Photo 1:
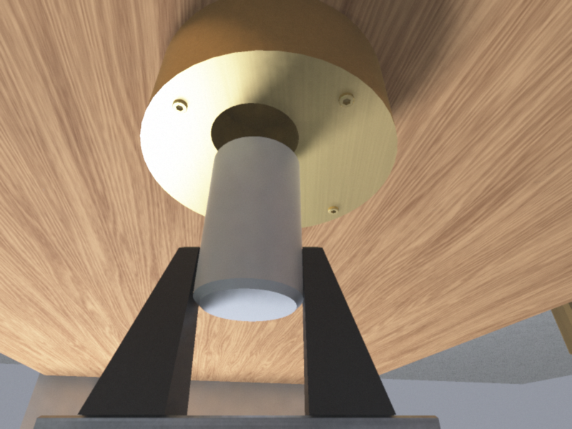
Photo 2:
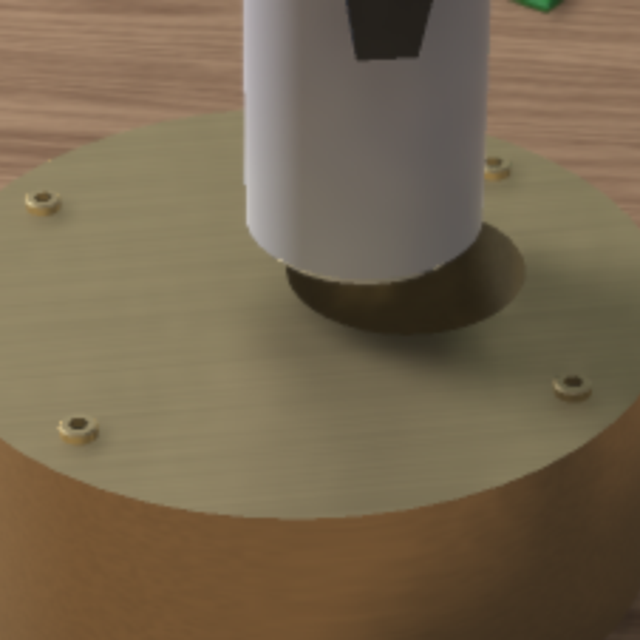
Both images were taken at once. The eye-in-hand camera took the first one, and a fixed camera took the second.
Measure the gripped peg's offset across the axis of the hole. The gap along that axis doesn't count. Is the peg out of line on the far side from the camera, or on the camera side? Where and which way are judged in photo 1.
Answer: On the far side from the camera, 5.6 mm.
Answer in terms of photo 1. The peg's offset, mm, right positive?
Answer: 1.4 mm
